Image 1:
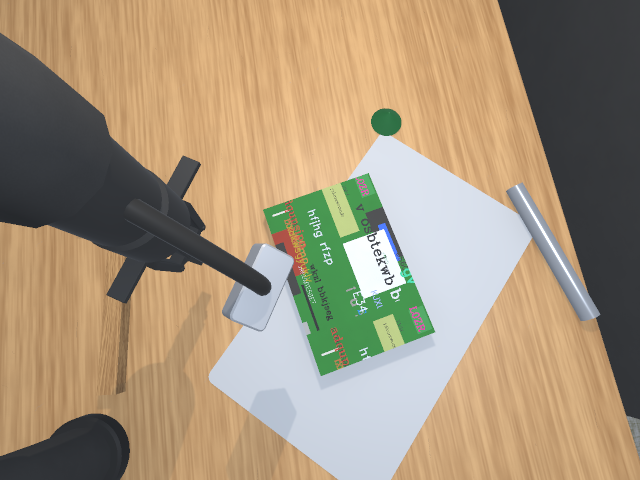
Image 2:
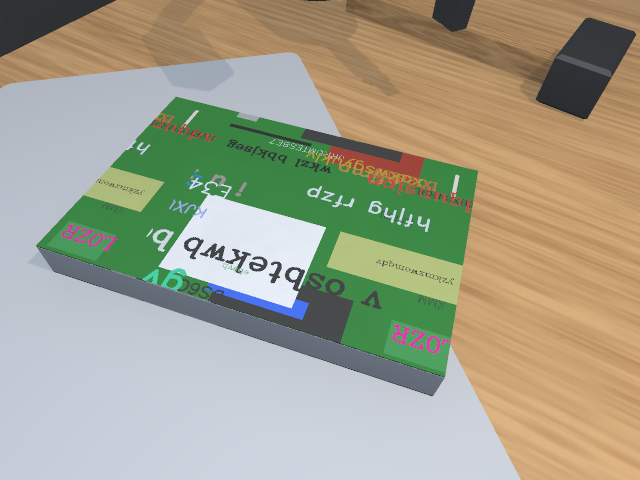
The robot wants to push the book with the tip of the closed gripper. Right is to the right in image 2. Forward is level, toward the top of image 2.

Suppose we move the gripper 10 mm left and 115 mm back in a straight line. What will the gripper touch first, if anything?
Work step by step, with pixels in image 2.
Path of the gripper's tip: [448, 22] to [469, 130]
Height above the table: 75 mm to 75 mm
Nothing is in the way.
Answer: Nothing
